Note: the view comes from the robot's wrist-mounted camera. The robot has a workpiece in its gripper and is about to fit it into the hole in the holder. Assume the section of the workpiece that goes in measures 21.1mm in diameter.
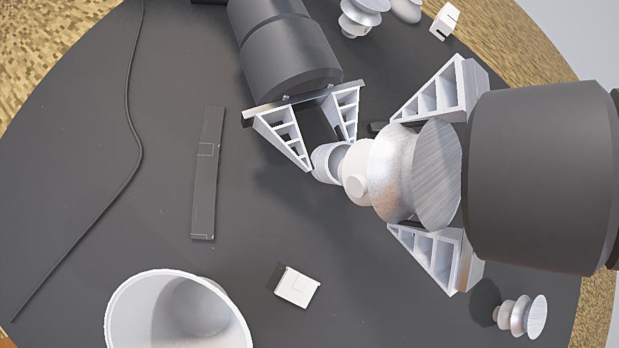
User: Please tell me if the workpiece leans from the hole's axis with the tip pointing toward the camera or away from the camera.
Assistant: Toward

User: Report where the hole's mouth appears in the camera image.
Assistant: [345, 163]

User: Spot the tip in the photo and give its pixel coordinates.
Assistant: [350, 171]

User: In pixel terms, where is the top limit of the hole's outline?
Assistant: [345, 144]

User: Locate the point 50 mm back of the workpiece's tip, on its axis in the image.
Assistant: [420, 174]

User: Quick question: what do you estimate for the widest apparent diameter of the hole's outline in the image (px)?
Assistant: 39 px

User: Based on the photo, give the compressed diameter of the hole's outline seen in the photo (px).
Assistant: 34 px

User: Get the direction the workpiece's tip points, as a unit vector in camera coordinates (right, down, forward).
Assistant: [-0.58, -0.01, 0.81]

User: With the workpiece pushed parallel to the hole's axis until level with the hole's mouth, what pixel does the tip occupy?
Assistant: [345, 171]
